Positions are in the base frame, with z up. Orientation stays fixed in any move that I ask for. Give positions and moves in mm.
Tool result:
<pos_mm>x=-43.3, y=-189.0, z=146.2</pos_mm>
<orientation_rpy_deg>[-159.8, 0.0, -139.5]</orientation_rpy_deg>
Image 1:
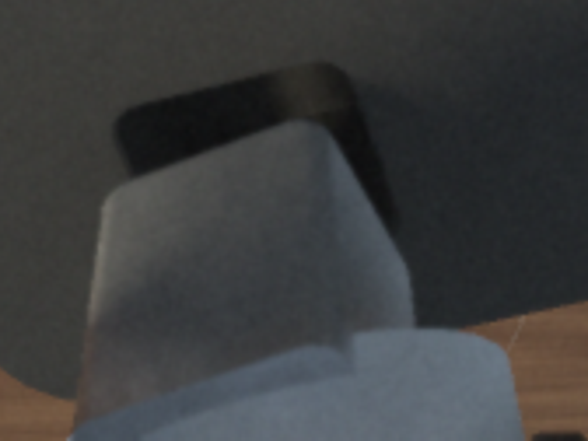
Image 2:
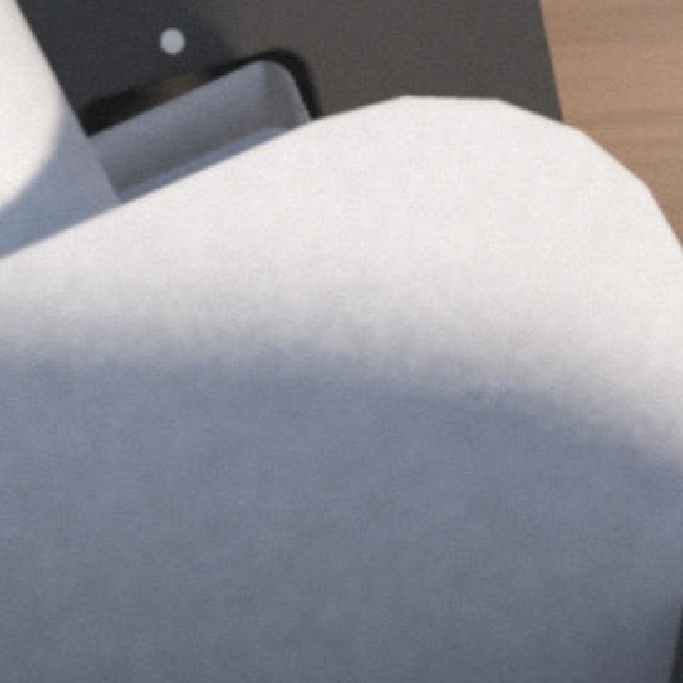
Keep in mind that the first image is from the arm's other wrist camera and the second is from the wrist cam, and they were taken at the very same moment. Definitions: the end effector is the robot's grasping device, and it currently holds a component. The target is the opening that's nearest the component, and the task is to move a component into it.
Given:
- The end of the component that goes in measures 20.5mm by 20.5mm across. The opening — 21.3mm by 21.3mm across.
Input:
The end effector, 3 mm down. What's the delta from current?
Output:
x=0.0, y=0.0, z=-3.0
